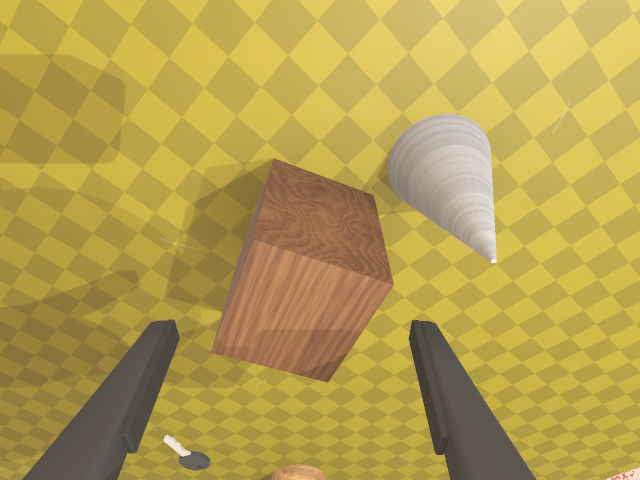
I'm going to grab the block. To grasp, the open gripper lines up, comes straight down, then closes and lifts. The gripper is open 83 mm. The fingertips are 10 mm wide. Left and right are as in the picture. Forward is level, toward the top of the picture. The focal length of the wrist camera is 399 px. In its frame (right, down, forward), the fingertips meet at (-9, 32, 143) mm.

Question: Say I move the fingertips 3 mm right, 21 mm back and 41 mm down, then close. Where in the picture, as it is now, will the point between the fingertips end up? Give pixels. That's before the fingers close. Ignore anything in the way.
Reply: (307, 293)

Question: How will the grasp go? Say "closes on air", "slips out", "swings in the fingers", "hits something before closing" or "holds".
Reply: slips out
